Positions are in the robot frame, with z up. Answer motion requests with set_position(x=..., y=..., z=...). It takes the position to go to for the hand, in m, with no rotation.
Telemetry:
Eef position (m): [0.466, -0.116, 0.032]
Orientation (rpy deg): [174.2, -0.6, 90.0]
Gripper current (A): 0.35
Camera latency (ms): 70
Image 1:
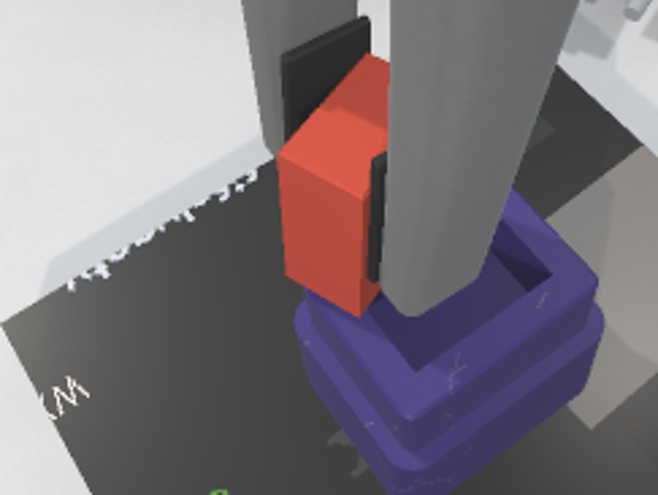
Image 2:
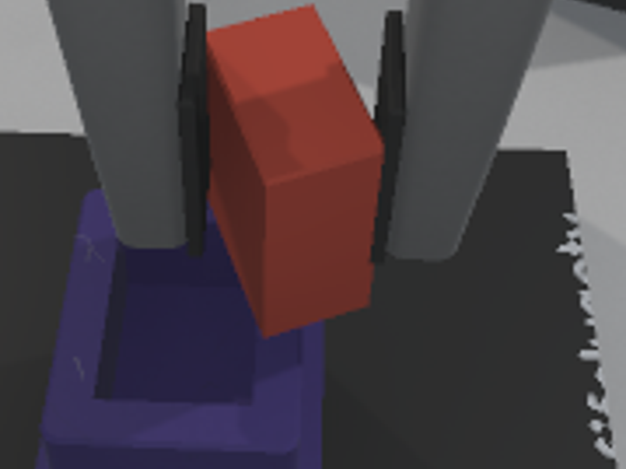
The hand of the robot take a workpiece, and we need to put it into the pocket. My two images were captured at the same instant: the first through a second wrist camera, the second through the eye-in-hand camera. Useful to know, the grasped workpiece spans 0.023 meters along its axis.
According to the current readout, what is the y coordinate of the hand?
-0.116 m
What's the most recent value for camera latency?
70 ms
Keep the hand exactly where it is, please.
set_position(x=0.466, y=-0.116, z=0.032)
